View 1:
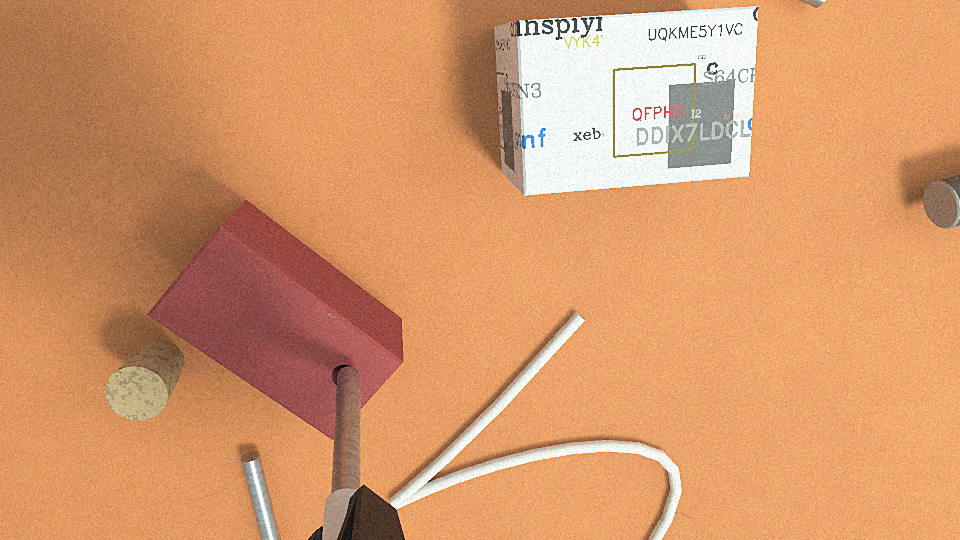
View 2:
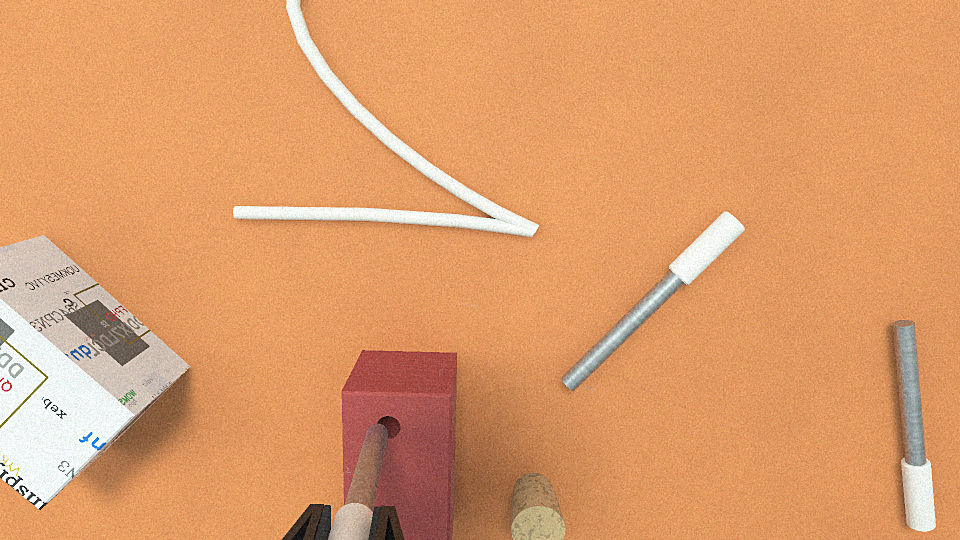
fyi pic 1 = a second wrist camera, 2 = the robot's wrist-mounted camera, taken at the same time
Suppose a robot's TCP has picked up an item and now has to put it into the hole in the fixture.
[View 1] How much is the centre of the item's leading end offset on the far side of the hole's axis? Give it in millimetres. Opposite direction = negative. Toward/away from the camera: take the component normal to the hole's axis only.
-2
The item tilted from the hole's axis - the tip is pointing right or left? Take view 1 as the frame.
left
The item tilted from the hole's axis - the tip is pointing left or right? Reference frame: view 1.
left
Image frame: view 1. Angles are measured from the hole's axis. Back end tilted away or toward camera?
away
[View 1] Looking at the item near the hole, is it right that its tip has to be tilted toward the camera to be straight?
No
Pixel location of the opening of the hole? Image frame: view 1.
(344, 375)
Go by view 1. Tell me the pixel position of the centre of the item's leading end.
(348, 376)
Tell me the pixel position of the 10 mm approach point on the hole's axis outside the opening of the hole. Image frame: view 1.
(341, 392)
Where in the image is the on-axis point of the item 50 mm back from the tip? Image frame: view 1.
(345, 509)
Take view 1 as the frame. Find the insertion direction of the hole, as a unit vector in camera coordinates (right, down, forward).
[-0.12, -0.29, 0.95]
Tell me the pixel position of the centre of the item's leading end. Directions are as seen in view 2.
(377, 434)
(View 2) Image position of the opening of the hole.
(388, 427)
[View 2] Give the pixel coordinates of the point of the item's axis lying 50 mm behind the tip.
(353, 525)
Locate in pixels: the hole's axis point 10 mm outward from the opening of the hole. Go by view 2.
(383, 444)
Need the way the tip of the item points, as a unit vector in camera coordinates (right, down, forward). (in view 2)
[-0.05, -0.13, 0.99]
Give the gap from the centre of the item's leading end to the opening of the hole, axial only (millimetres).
4 mm
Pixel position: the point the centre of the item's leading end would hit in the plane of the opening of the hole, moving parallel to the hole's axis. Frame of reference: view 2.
(379, 427)
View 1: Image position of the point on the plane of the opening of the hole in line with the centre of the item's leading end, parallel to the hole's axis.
(349, 369)
